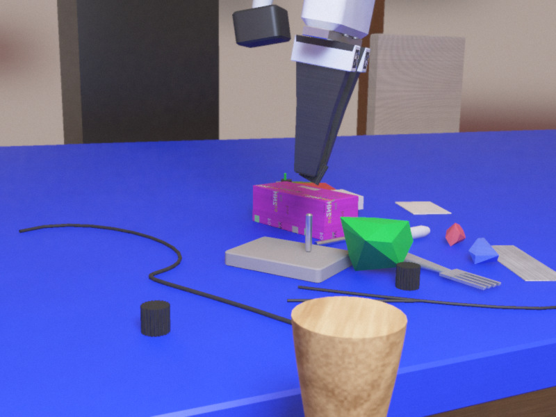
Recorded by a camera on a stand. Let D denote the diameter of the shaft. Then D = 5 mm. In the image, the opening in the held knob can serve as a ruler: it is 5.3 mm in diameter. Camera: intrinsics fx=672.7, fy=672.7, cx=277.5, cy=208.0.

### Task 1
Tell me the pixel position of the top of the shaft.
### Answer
(309, 213)
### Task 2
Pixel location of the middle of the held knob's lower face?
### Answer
(308, 180)
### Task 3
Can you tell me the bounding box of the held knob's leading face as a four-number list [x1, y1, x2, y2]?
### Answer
[299, 175, 317, 185]
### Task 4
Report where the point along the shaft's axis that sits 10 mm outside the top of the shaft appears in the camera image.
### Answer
(309, 200)
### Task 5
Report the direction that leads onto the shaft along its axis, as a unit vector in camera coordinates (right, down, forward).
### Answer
[-0.01, 0.98, 0.20]
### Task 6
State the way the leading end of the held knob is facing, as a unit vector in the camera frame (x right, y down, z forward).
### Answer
[-0.49, 0.87, 0.09]
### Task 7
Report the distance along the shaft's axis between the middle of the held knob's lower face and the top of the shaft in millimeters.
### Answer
25.2 mm
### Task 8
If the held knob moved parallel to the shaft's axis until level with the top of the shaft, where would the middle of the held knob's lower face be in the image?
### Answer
(307, 214)
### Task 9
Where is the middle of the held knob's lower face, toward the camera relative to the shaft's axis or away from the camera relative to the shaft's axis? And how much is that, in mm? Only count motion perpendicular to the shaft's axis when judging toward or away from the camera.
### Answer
Unclear from this view: somewhere between 10.0 mm toward and 5.0 mm away. A closer look or another angle would help.
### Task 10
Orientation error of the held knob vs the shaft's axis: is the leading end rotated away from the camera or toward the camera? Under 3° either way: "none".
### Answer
toward
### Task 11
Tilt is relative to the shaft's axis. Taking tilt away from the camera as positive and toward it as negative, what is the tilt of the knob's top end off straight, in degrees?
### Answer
+8°
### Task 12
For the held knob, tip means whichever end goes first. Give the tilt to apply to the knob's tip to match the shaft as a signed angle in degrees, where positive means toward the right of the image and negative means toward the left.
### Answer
+28°
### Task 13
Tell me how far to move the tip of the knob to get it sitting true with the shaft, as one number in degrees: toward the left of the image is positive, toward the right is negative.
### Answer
-28°
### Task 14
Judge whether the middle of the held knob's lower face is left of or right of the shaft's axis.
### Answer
left
